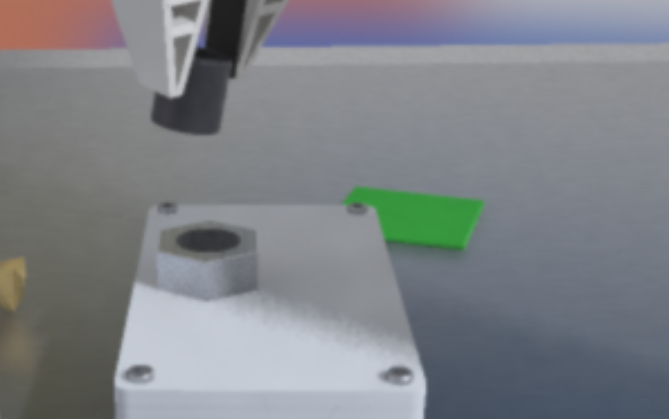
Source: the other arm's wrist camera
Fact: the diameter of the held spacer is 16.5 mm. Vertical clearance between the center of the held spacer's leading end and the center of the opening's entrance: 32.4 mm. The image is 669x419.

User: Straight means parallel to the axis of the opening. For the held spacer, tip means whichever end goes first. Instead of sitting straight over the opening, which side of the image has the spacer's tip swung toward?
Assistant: Left
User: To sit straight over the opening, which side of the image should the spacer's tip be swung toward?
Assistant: Right
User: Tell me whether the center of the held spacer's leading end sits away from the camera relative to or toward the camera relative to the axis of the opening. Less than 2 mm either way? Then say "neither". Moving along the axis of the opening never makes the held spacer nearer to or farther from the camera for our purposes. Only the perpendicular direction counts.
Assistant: toward
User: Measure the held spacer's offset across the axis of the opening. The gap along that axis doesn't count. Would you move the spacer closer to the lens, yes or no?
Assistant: No
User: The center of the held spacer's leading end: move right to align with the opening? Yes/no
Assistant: yes
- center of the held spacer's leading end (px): [185, 124]
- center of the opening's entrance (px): [208, 240]
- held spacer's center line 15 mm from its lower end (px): [196, 60]
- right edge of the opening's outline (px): [241, 239]
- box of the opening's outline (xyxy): [175, 228, 240, 252]
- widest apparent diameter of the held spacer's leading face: 70 px
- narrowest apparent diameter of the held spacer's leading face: 18 px
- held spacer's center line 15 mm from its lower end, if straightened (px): [184, 59]
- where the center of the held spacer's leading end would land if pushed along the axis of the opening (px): [187, 252]
